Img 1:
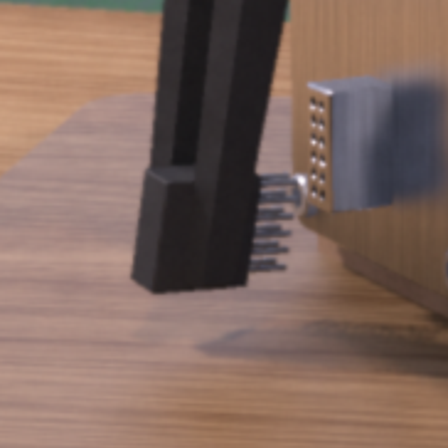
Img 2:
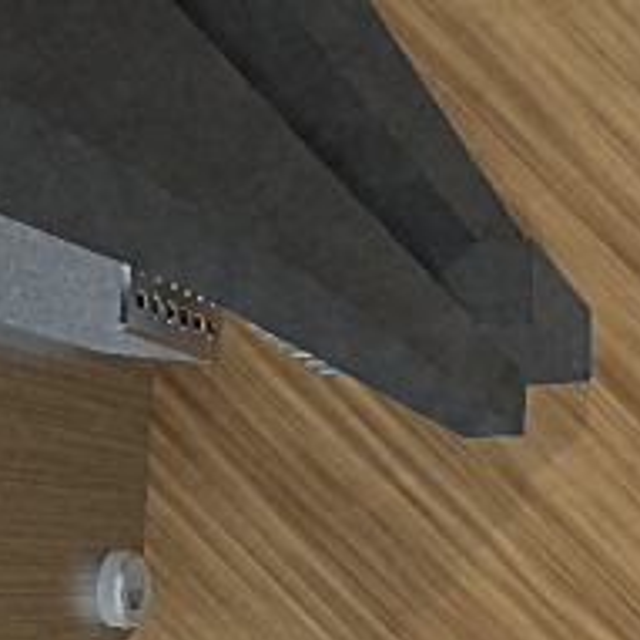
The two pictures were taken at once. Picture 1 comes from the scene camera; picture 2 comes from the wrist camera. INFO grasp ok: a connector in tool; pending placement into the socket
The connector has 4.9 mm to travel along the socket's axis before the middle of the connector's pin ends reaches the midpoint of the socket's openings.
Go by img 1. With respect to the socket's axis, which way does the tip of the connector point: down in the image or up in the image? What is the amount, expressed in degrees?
Down, 3.2°
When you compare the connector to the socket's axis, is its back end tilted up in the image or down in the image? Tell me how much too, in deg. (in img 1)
Up, 3.2°
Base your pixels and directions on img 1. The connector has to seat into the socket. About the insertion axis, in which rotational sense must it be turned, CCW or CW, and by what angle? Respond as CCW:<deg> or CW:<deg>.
CCW:7.8
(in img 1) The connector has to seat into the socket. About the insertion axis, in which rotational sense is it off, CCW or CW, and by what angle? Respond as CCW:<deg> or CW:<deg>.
CW:7.8
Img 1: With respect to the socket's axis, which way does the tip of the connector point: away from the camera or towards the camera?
Away
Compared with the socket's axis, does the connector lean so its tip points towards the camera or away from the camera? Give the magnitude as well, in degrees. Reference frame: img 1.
Away, 9.1°
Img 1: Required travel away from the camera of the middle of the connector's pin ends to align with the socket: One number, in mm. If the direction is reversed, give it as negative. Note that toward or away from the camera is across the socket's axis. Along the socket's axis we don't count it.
-3
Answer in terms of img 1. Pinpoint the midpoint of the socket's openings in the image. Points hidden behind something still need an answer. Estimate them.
(317, 148)
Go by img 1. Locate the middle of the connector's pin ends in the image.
(286, 221)
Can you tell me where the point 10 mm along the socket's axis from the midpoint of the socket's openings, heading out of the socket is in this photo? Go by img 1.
(254, 156)
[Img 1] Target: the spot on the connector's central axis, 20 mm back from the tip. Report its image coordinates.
(167, 230)
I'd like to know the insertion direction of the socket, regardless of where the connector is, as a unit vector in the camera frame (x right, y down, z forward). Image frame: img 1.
[0.88, -0.17, 0.45]
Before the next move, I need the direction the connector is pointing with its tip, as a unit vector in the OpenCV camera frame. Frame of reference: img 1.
[0.80, -0.12, 0.59]
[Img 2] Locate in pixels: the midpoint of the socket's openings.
(179, 298)
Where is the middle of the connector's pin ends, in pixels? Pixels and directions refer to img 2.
(288, 332)
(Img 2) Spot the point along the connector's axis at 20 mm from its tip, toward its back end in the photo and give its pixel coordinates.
(525, 317)
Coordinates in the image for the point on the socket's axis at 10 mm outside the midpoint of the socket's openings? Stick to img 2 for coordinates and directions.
(308, 311)
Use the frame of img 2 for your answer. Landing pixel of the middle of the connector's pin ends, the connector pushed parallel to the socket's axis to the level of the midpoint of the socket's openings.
(230, 326)
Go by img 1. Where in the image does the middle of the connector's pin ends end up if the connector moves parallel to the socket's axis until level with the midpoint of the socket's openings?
(317, 217)
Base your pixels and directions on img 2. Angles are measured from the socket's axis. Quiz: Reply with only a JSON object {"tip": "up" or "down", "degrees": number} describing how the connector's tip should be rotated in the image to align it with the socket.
{"tip": "up", "degrees": 8.5}
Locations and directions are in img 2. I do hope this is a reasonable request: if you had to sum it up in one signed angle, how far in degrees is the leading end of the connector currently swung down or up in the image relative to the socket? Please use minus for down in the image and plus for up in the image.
-8.5°
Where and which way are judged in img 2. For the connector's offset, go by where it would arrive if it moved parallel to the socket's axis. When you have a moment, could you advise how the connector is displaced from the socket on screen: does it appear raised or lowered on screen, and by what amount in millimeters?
Lowered, 2 mm
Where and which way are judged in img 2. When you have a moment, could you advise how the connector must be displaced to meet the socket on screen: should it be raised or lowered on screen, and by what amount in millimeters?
Raised, 2 mm
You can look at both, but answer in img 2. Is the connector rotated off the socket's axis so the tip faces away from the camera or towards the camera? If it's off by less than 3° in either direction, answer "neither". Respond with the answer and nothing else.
Away
